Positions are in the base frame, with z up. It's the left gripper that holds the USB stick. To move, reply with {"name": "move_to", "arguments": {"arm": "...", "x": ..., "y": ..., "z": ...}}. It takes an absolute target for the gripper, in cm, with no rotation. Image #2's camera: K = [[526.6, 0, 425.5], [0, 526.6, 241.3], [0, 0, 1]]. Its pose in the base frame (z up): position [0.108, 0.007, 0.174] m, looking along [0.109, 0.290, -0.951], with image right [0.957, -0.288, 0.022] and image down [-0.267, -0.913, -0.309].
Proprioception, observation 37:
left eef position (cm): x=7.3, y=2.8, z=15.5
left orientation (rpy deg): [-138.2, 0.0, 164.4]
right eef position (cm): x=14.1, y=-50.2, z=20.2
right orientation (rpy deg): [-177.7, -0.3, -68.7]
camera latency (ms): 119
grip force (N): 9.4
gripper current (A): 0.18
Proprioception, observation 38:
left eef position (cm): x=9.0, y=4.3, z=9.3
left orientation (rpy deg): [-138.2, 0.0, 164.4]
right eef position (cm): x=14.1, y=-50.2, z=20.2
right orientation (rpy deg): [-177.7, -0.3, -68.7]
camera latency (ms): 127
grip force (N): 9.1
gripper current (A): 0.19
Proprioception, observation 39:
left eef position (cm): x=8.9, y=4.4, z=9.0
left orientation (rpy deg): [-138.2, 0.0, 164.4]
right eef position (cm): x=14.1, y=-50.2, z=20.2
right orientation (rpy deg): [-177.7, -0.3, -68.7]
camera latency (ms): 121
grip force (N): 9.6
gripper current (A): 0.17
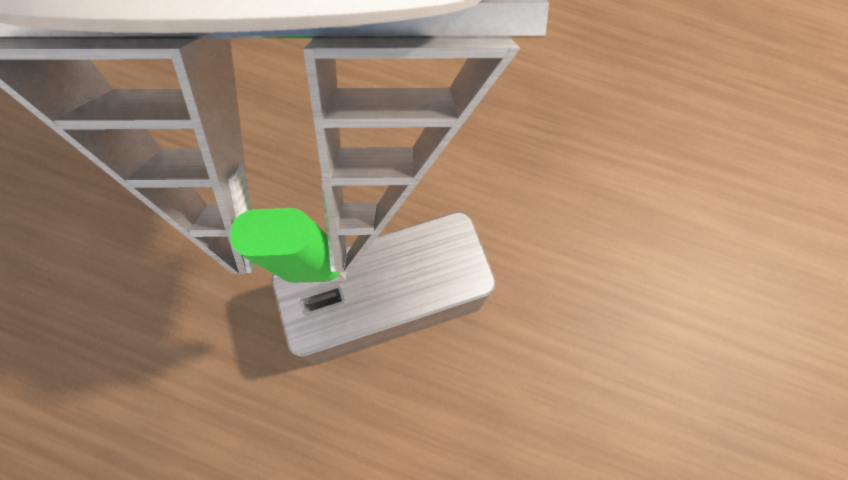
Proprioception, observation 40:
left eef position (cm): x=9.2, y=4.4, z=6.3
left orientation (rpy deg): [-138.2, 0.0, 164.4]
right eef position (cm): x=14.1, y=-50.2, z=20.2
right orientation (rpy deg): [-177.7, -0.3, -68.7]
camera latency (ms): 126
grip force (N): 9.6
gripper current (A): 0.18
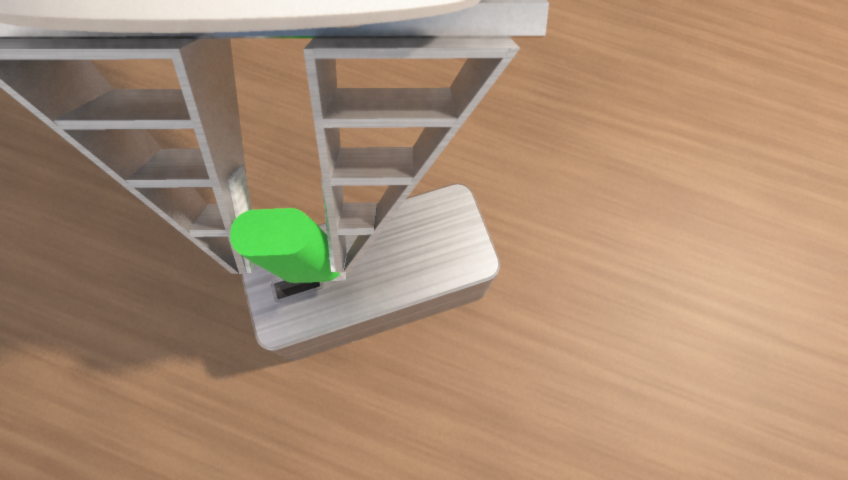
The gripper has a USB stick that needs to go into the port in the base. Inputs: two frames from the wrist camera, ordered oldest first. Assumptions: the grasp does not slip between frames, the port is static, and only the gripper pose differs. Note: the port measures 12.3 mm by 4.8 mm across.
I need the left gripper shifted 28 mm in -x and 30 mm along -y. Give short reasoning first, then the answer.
Now at x=9.2, y=4.4, z=6.3
Move by x=-2.8, y=-3.0, z=0.0
x: 9.2 - 2.8 = 6.4
y: 4.4 - 3.0 = 1.4
z: 6.3 + 0.0 = 6.3
Answer: {"name": "move_to", "arguments": {"arm": "left", "x": 6.4, "y": 1.4, "z": 6.3}}
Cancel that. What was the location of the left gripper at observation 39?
x=8.9, y=4.4, z=9.0
